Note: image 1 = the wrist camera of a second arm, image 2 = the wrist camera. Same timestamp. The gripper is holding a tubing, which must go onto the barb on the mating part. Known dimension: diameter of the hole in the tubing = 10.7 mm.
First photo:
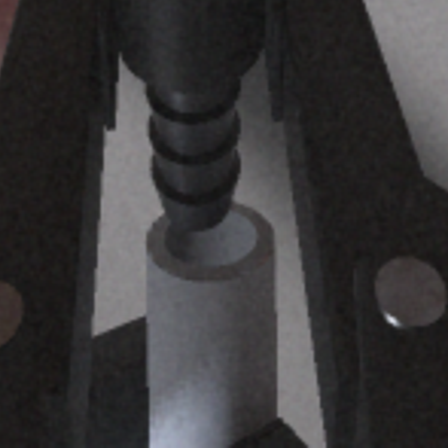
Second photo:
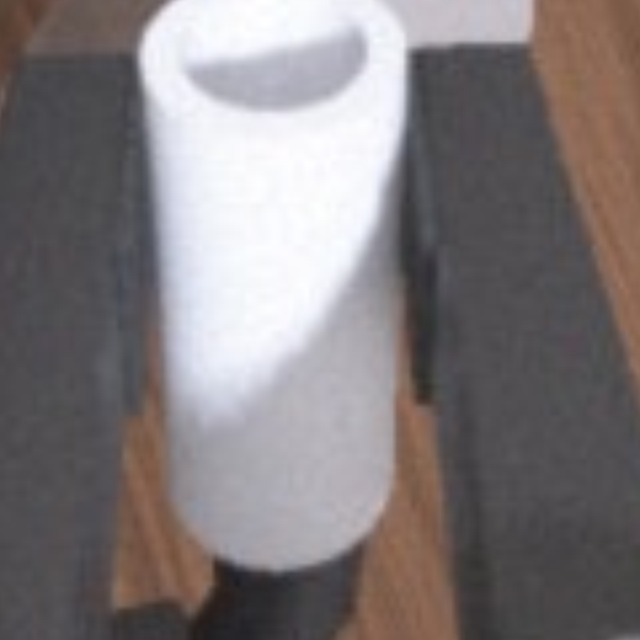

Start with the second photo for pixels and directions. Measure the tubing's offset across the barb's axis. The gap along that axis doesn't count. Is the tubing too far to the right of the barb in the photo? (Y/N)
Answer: N
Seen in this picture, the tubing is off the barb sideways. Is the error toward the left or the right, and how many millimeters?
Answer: Toward the left, 2.8 mm
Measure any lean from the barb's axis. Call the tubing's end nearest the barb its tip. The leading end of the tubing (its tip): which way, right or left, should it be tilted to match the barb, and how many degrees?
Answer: Left, 14°
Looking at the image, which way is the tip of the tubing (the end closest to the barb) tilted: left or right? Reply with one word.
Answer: right
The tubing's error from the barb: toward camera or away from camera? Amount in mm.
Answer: Toward camera, 1.0 mm.
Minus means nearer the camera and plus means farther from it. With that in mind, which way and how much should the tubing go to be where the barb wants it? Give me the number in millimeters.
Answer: +1.0 mm
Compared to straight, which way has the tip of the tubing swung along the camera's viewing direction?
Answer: Away from the camera
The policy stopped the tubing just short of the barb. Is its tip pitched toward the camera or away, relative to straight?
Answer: Its tip is pitched away from the camera.
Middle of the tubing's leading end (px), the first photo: (210, 236)
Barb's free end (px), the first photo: (196, 199)
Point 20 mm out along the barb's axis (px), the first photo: (200, 306)
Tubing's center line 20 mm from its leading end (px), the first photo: (213, 398)
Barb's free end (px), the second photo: (311, 510)
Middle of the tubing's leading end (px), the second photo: (280, 470)
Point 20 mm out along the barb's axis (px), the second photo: (404, 259)
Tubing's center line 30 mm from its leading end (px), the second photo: (275, 121)
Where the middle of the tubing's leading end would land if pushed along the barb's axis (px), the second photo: (268, 504)
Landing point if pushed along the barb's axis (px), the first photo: (210, 220)
